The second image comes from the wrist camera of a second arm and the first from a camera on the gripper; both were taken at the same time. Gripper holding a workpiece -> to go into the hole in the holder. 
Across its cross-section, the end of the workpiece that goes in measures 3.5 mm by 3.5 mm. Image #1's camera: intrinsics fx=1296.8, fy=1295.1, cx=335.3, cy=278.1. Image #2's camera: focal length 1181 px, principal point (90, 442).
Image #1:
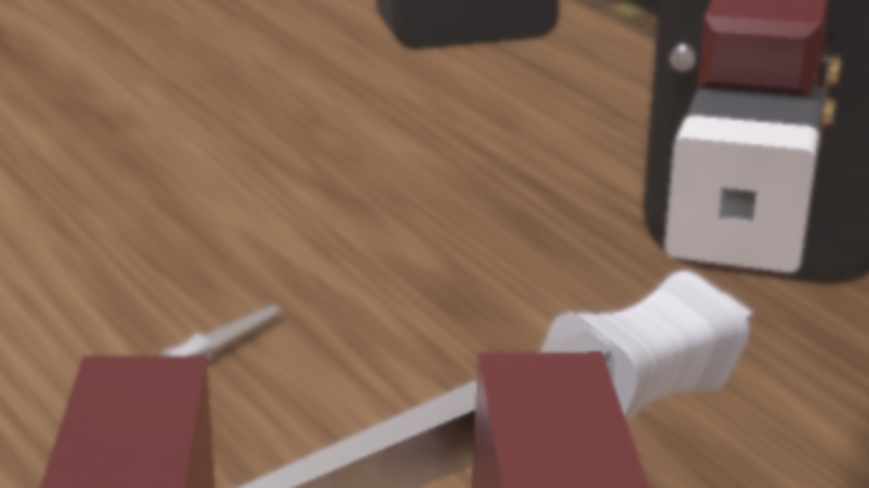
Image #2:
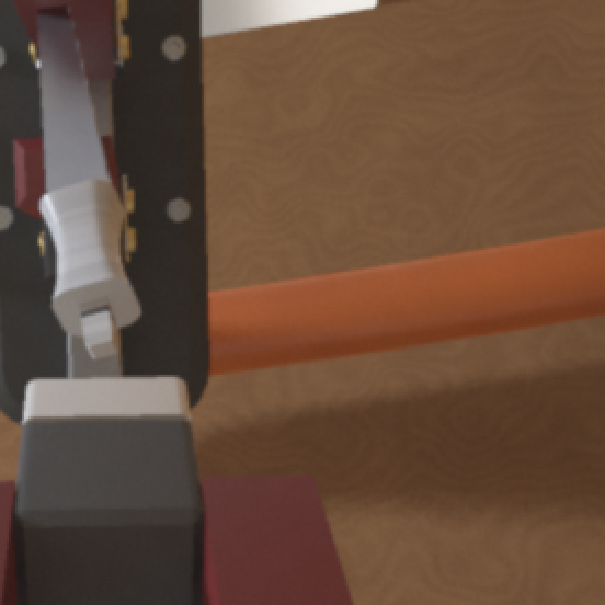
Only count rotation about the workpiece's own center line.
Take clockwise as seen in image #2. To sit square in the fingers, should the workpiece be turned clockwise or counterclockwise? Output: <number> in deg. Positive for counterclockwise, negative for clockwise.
-21
